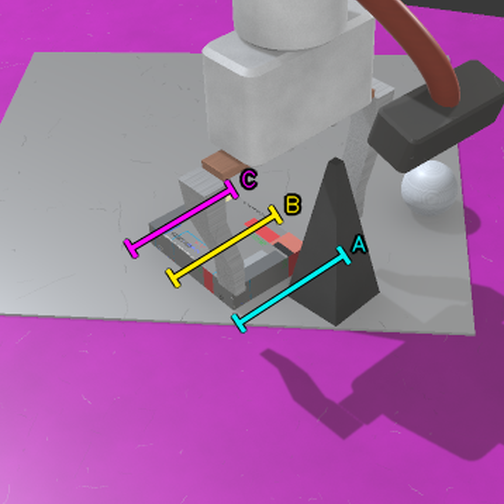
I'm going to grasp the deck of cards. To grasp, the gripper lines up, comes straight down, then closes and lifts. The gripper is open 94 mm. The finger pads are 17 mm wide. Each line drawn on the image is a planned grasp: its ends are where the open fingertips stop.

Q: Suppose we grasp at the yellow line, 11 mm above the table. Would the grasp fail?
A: No.
